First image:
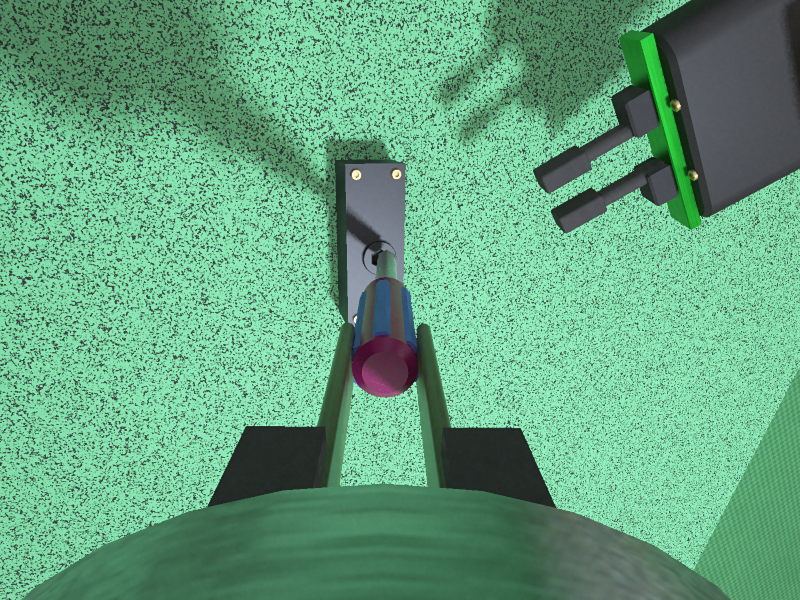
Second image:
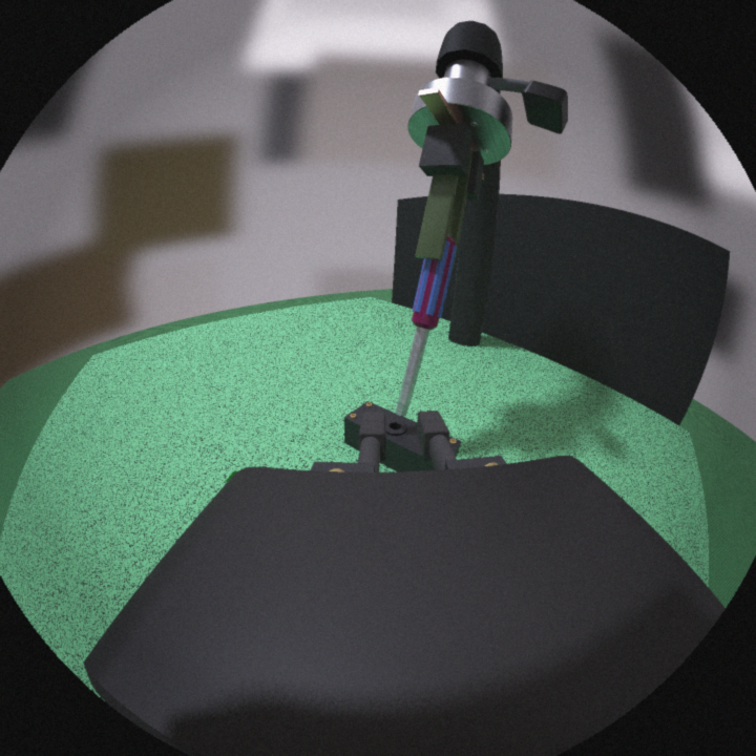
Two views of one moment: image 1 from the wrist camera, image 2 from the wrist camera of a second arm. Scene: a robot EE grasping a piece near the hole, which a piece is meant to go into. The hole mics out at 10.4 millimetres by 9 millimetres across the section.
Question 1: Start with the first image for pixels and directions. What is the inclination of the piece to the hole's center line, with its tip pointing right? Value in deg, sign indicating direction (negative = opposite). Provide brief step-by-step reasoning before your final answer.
Tip at (386, 258)
50 mm back along its center line: (386, 285)
If it were straight, that would be at (417, 286)
The difference has a component of 30.2 px left
At about 2.19 px/mm, that's 30.2 / 2.19 = 13.8 mm
Its tail end leans asin(13.8 / 50) = 16° that way, so its tip points right
Answer: +16
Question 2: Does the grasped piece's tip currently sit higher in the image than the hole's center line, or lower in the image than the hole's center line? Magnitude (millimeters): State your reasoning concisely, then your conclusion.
Tip at (386, 258), hole at (380, 258)
Gap along the axis ≈ 12.9 mm
Pushed straight in, it lands at (380, 252)
Its miss has a component of 6.0 px toward the top of the picture
Scale that way ≈ 1.76 px/mm
Offset = 6.0 / 1.76 = 3.4 mm
Answer: 3.4 mm higher
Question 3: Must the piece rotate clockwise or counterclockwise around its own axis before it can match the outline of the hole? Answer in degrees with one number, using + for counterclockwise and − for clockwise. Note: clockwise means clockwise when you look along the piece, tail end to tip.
0
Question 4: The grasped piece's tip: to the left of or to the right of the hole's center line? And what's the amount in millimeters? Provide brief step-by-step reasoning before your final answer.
Tip at (386, 258), hole at (380, 258)
Gap along the axis ≈ 12.9 mm
Pushed straight in, it lands at (380, 252)
Its miss has a component of 0.2 px right
Scale that way ≈ 1.76 px/mm
Offset = 0.2 / 1.76 = 0.1 mm
Answer: 0.1 mm right
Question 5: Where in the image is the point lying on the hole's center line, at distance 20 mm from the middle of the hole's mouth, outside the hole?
(390, 268)
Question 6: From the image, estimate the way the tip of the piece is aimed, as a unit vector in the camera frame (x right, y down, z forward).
[-0.02, -0.32, 0.95]
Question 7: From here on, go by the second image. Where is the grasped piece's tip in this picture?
(400, 414)
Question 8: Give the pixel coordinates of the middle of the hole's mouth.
(395, 425)
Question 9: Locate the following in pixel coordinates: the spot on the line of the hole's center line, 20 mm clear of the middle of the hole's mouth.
(397, 404)
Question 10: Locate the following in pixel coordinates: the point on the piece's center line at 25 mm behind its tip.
(408, 383)
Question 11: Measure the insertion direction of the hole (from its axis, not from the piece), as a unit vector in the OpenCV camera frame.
[-0.04, 0.89, 0.46]
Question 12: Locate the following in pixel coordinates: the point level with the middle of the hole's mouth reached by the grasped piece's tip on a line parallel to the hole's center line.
(398, 427)
